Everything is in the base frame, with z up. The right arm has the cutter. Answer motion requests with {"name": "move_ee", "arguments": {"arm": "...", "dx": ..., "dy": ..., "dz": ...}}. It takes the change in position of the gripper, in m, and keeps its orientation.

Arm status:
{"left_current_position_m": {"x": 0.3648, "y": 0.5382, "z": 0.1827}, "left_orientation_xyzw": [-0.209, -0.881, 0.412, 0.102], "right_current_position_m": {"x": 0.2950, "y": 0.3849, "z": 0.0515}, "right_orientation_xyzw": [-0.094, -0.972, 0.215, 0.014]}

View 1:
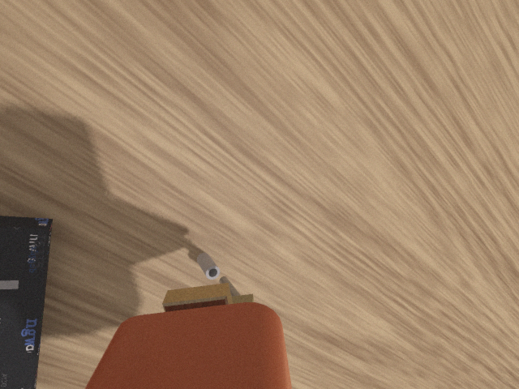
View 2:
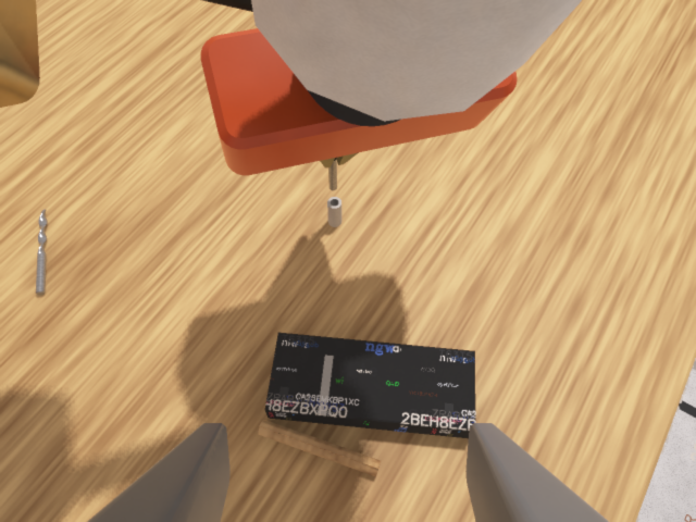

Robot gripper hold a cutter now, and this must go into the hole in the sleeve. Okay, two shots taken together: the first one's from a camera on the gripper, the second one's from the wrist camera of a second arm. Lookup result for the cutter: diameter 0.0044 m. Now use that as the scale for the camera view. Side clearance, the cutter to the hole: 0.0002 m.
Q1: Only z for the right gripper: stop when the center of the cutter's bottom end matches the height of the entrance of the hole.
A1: {"name": "move_ee", "arguments": {"arm": "right", "dx": 0.0000, "dy": 0.0000, "dz": -0.0101}}

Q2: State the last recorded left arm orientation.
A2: [-0.209, -0.881, 0.412, 0.102]

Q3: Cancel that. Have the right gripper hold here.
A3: {"name": "move_ee", "arguments": {"arm": "right", "dx": 0.0000, "dy": 0.0000, "dz": 0.0000}}
